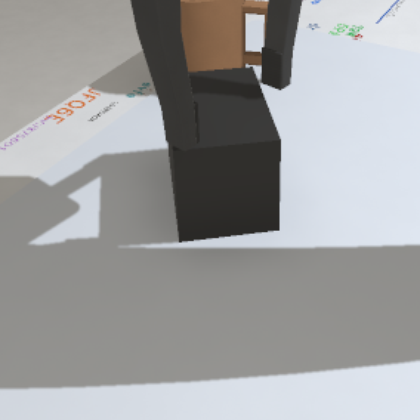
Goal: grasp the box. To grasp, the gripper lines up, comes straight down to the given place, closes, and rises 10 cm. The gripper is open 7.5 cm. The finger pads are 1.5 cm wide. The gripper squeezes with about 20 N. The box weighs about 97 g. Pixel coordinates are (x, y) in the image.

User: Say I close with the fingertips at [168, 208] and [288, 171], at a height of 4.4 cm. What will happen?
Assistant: It slips out as the fingers close.
